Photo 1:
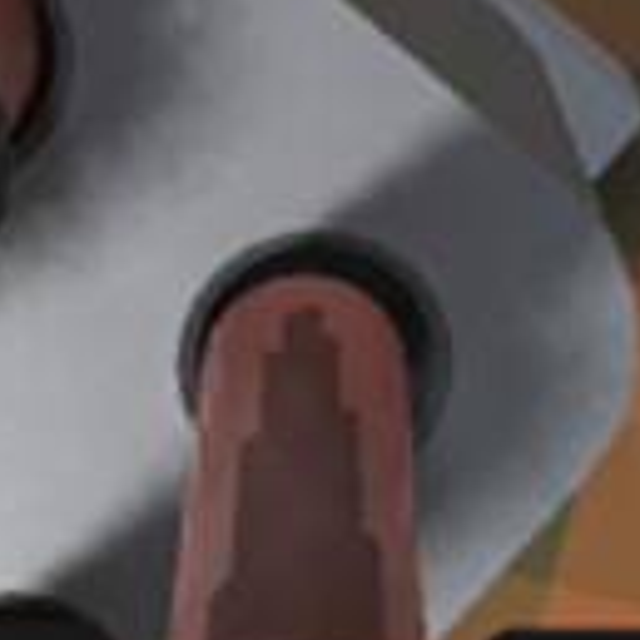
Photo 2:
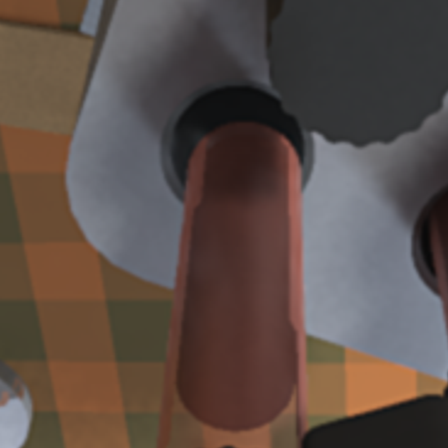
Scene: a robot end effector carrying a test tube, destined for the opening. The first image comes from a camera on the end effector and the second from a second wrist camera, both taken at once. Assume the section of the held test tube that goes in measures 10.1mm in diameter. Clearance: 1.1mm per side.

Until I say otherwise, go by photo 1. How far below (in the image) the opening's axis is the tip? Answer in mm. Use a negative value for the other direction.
-0.6
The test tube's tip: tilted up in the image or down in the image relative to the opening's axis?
up
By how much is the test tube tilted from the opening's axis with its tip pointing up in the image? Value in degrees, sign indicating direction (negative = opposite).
1.8
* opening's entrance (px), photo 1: (314, 366)
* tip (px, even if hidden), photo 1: (304, 369)
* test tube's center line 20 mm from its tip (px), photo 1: (301, 490)
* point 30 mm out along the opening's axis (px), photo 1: (313, 533)
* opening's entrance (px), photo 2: (237, 154)
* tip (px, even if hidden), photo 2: (244, 172)
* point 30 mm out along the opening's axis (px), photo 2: (232, 314)
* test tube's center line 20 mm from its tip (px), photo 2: (240, 270)
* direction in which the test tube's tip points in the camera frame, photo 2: [0.04, -0.57, 0.82]
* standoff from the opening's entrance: 3.1 mm
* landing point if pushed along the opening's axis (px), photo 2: (244, 158)
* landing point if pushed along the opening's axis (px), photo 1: (304, 354)
